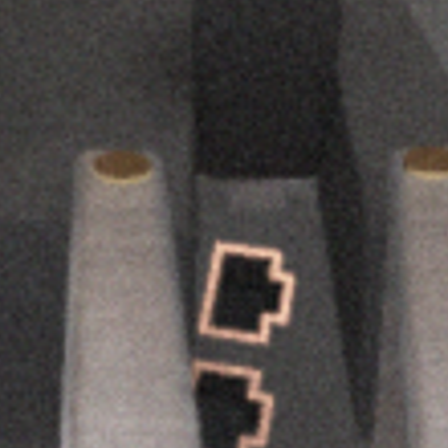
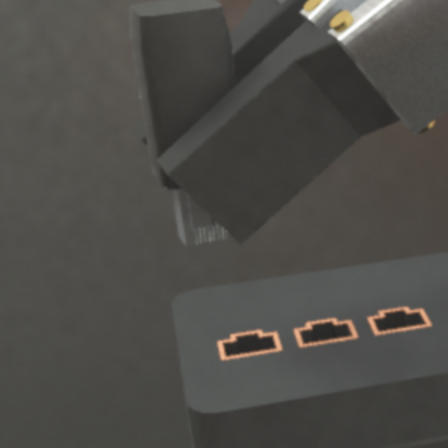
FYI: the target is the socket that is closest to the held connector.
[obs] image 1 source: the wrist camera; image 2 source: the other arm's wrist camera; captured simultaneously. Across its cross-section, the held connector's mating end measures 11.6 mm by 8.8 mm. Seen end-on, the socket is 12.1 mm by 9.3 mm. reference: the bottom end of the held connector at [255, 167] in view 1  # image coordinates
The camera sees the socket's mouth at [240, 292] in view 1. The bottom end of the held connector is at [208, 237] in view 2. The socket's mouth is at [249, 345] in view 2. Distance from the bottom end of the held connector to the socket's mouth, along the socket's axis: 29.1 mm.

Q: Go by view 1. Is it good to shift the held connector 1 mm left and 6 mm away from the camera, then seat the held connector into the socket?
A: No. That move goes the wrong way. Twist the held connector 10° clockwise, as seen from its rear end. Move the held connector 1 mm left and 6 mm toward the camera. Then push it straight in.
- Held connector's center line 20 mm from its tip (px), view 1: [259, 87]
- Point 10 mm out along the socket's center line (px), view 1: [242, 266]
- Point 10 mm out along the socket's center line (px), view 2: [244, 308]
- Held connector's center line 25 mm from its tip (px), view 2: [193, 130]
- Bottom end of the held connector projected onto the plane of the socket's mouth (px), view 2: [224, 349]
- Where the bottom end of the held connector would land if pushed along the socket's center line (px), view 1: [249, 255]
